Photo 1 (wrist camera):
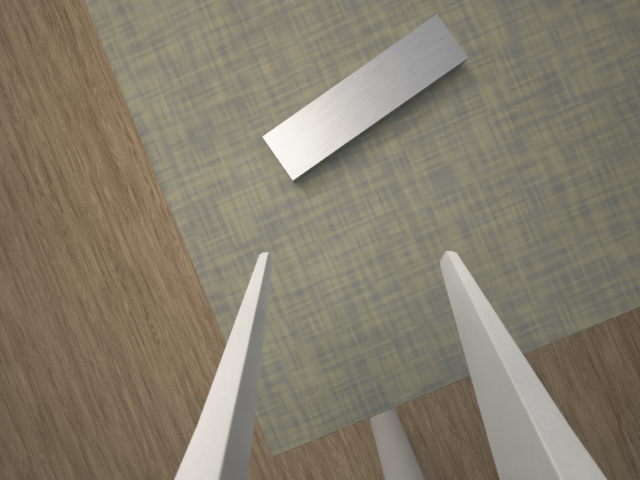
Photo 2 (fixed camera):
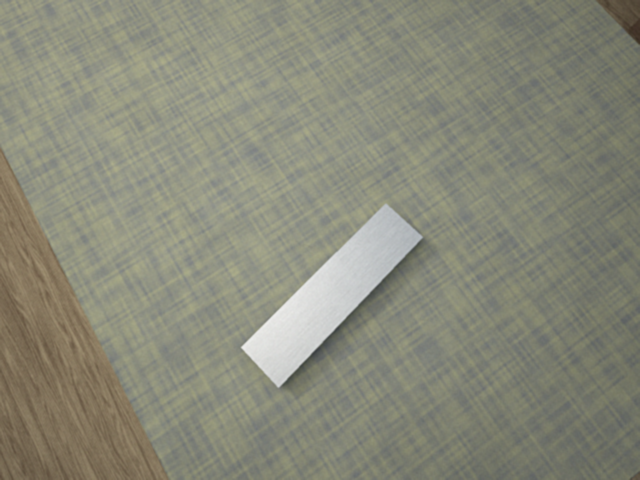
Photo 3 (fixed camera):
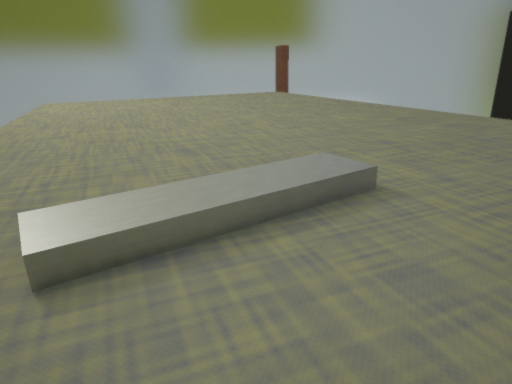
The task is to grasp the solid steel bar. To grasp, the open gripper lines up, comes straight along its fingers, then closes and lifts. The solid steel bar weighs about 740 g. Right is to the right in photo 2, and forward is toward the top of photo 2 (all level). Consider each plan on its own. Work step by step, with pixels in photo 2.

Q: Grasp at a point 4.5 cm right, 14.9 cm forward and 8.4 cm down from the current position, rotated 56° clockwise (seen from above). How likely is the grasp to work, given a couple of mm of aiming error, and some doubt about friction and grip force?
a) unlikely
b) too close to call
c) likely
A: Open fingertips: [363, 223] and [430, 287]
Their height above the table: 2.5 cm
Way in: clear.
Between the pads: nothing. They close 1.0 cm to the side of it.
Answer: a

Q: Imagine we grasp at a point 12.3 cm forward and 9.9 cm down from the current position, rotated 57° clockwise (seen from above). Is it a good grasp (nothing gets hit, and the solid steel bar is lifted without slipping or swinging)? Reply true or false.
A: Open fingertips: [308, 256] and [370, 321]
Their height above the table: 1.0 cm
Way in: clear.
The fingers overlap it by 1.0 cm from their tips.
Width at the pads: 4.2 cm
Once gripped, the pads press on it head-on.
Weight: about 740 g
Center of mass: [334, 291]
The pads can hold that.
Answer: true

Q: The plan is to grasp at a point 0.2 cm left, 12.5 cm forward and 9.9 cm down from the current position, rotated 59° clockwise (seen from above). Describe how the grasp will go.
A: Open fingertips: [308, 253] and [367, 319]
Their height above the table: 1.0 cm
Way in: clear.
The fingers overlap it by 1.0 cm from their tips.
Width at the pads: 4.3 cm
Once gripped, the pads press on it about 5° from head-on.
Weight: about 740 g
Center of mass: [334, 291]
The pads can hold that.
Answer: It's held firmly, and lifts cleanly.

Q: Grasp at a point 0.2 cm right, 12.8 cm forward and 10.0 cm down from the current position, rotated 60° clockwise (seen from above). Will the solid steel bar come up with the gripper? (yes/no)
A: Open fingertips: [313, 250] and [372, 316]
Their height above the table: 0.9 cm
Way in: clear.
The fingers overlap it by 1.1 cm from their tips.
Width at the pads: 4.3 cm
Once gripped, the pads press on it about 5° from head-on.
Weight: about 740 g
Center of mass: [334, 291]
The pads can hold that.
Answer: yes

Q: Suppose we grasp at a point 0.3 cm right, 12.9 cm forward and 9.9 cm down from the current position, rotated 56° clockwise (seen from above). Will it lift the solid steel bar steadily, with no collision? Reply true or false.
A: Open fingertips: [311, 250] and [375, 313]
Their height above the table: 1.0 cm
Way in: clear.
The fingers overlap it by 1.0 cm from their tips.
Width at the pads: 4.1 cm
Once gripped, the pads press on it head-on.
Weight: about 740 g
Center of mass: [334, 291]
The pads can hold that.
Answer: true

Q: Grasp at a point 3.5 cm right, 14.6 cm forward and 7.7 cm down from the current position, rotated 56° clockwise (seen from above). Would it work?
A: Open fingertips: [352, 224] and [421, 289]
Their height above the table: 3.2 cm
Way in: clear.
Between the pads: nothing. They close 2.0 cm to the side of it.
Answer: No.

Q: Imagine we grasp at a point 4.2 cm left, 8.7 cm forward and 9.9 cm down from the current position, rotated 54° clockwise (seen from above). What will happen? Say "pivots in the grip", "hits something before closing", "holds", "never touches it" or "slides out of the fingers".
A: Open fingertips: [255, 302] and [321, 367]
Their height above the table: 1.0 cm
Way in: clear.
The fingers overlap it by 1.1 cm from their tips.
Width at the pads: 4.2 cm
Once gripped, the pads press on it head-on.
Weight: about 740 g
Center of mass: [334, 291]
That's more twist than the pads can resist.
Answer: pivots in the grip
